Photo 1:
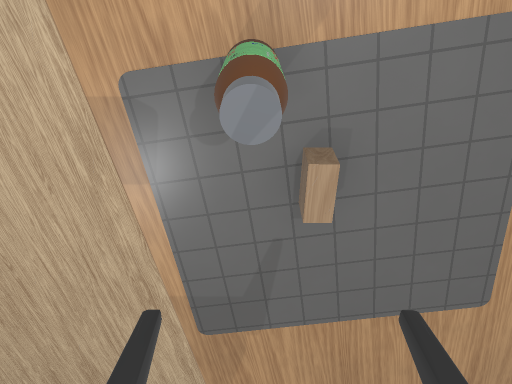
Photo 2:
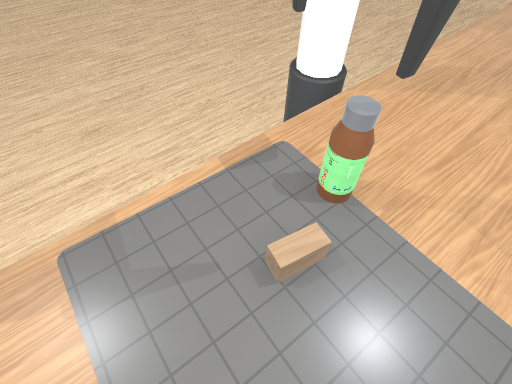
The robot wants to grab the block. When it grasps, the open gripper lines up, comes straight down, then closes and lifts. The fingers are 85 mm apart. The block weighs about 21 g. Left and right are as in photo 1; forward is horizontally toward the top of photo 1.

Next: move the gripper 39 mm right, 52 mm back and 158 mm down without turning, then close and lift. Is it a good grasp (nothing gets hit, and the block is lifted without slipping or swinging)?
Yes

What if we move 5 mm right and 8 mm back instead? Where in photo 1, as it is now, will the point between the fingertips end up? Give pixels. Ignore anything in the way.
[294, 330]

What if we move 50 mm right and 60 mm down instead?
[372, 221]

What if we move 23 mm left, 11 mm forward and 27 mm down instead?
[220, 244]

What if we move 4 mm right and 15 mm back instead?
[291, 343]

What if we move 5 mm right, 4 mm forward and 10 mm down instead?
[292, 286]

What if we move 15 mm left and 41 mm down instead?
[242, 244]

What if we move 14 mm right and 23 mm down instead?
[310, 271]
